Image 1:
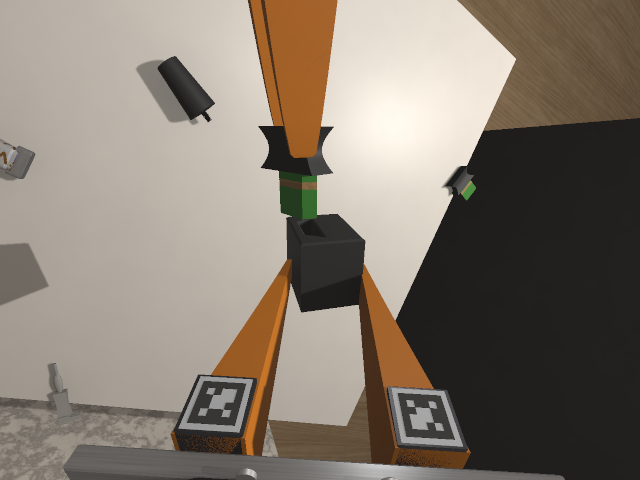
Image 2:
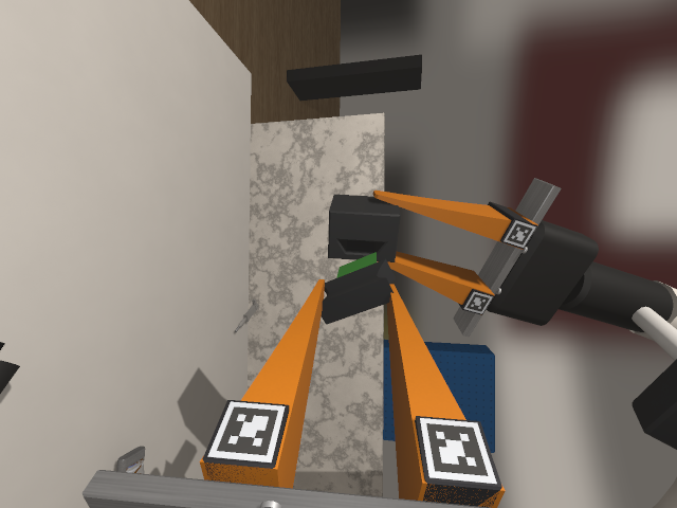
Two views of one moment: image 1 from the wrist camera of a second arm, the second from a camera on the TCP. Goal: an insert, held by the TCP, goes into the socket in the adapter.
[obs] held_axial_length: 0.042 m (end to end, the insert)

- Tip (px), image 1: (295, 215)
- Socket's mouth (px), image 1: (309, 227)
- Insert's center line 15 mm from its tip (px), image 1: (295, 185)
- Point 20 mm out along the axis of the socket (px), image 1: (309, 189)
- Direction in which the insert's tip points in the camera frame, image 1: [0.00, 0.94, 0.33]
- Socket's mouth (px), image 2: (361, 247)
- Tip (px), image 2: (359, 263)
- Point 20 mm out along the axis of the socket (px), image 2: (360, 262)
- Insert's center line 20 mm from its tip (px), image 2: (357, 279)
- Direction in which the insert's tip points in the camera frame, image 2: [0.12, -0.43, 0.90]
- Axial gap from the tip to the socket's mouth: 7.0 mm
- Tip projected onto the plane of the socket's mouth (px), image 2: (360, 258)
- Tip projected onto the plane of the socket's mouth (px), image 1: (295, 228)
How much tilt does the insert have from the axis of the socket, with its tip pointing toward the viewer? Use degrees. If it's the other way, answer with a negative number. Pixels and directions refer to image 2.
0
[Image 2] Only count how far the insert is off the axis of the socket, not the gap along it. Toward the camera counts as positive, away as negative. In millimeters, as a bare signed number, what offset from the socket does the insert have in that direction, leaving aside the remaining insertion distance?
-7.1
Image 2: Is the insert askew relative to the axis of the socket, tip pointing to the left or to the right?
Right
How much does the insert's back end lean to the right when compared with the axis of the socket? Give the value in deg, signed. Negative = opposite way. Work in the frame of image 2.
-3
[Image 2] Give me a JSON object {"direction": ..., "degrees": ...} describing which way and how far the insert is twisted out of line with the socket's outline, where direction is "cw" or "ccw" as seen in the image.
{"direction": "ccw", "degrees": 29}
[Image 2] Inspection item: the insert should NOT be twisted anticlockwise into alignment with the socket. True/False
True
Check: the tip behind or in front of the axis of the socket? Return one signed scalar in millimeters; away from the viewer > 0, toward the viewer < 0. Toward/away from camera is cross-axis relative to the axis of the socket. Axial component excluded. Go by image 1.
-1.3
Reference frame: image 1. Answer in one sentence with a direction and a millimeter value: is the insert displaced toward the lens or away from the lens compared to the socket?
It is displaced 1.3 mm toward the lens.
